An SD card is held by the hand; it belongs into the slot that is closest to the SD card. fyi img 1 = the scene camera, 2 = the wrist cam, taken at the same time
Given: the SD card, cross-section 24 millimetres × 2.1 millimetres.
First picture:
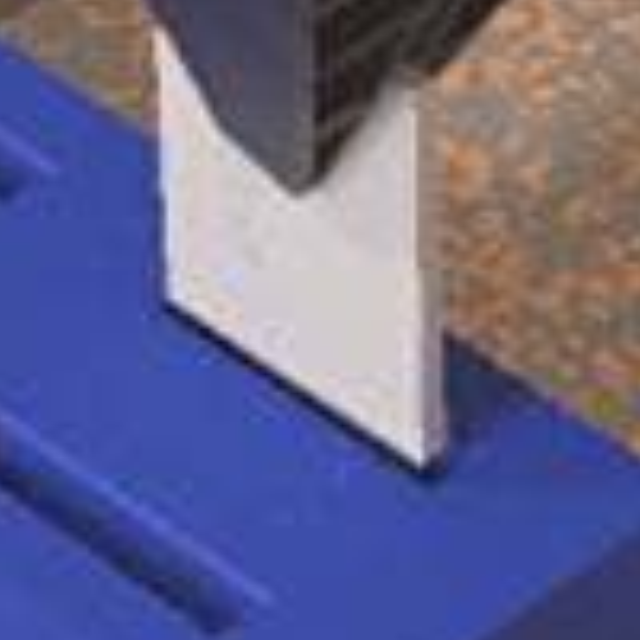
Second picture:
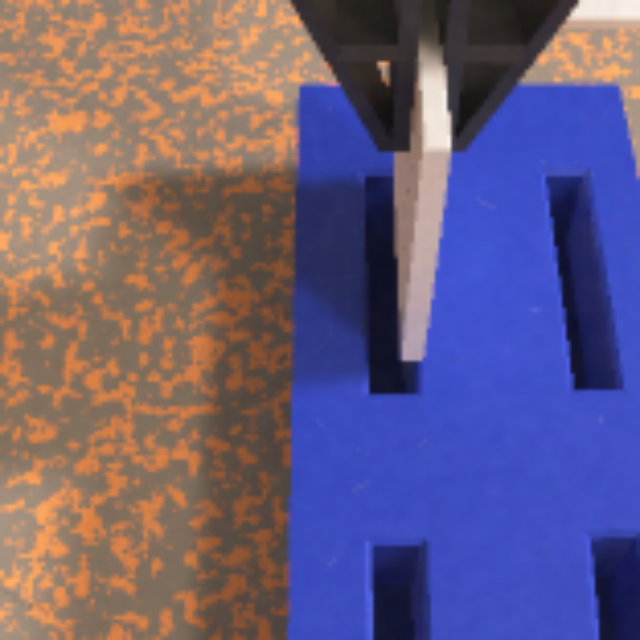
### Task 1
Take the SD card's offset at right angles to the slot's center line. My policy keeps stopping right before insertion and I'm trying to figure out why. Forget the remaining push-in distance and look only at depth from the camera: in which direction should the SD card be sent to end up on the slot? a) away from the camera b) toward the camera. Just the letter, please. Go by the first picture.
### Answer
a

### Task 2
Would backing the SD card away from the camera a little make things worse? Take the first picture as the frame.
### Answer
No

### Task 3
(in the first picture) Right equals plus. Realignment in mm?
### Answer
0.7 mm
